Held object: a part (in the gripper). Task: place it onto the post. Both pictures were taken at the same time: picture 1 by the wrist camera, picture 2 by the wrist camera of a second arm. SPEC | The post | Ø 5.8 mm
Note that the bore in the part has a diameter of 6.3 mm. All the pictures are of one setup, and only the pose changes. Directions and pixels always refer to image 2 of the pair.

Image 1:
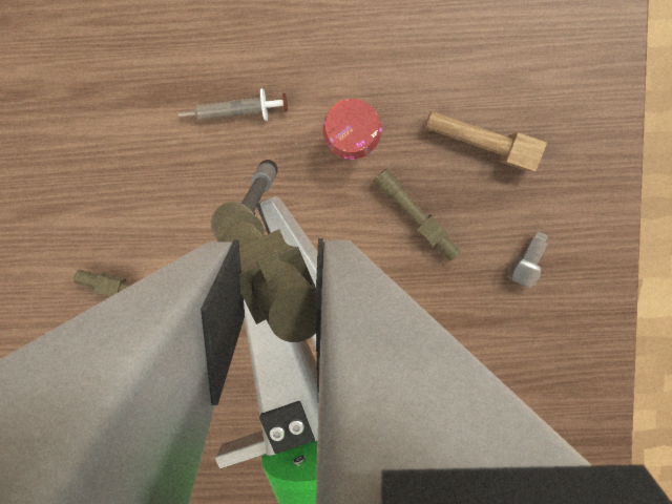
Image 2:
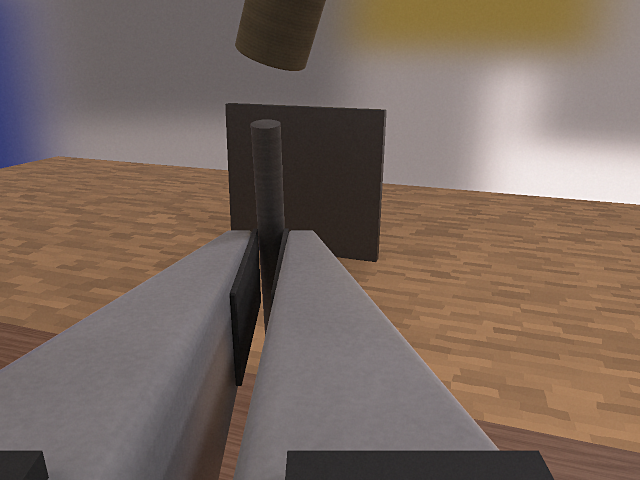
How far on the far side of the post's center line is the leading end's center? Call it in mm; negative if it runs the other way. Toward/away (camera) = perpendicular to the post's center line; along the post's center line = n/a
3.2

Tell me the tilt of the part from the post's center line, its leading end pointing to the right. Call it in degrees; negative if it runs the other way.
-18

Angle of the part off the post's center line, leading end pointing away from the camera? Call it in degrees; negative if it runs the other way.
5

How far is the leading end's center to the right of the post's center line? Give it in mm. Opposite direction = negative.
1.6

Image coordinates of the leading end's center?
(270, 56)

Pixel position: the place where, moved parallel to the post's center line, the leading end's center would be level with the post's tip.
(273, 118)

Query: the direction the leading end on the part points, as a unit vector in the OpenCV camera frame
[-0.31, 0.80, 0.52]

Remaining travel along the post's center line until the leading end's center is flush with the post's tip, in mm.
11.8 mm

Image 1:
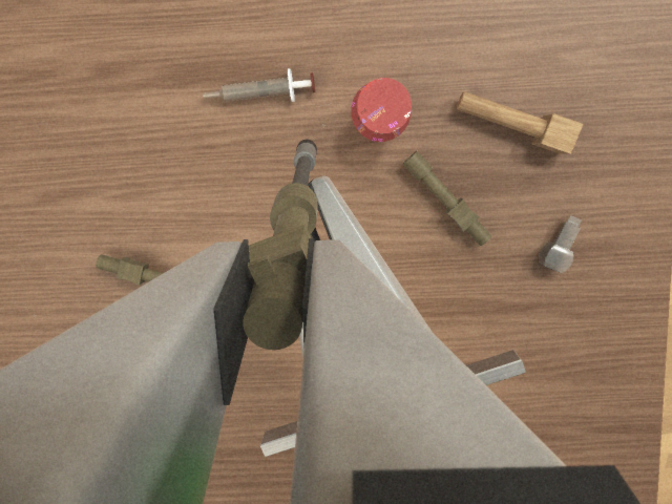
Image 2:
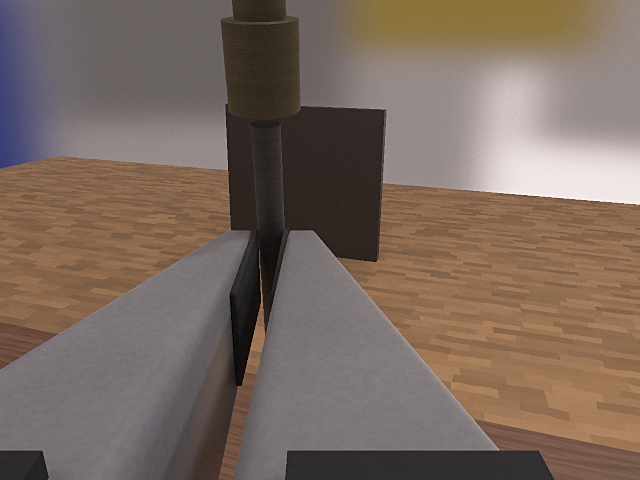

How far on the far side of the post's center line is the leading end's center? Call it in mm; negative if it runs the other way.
0.0

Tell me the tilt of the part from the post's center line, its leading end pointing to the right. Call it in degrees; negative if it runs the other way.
0

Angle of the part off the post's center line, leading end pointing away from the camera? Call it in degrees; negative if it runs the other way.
0

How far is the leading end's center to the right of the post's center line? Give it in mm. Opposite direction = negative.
0.0

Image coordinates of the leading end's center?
(264, 110)

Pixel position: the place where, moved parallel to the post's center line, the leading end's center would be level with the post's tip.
(265, 123)

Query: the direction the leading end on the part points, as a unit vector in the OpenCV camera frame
[0.00, 0.87, 0.50]

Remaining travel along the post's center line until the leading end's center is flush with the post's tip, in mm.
2.6 mm

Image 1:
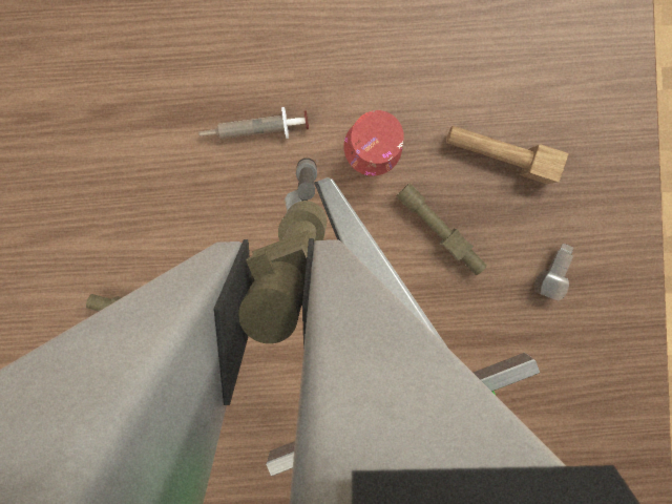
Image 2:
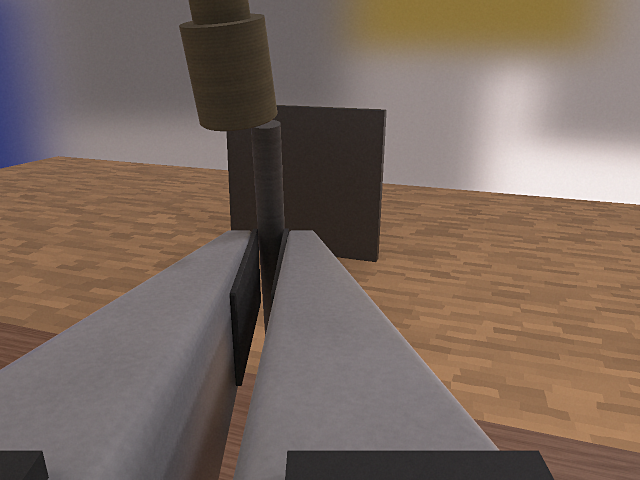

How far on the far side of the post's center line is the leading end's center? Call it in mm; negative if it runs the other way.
-8.0

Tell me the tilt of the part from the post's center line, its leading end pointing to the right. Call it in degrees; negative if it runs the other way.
5

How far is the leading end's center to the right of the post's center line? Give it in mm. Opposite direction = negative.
-4.8

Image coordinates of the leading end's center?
(239, 118)

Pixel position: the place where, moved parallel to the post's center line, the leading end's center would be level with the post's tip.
(240, 138)

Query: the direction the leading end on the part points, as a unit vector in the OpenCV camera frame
[0.09, 0.86, 0.50]

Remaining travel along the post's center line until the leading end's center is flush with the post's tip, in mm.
3.5 mm
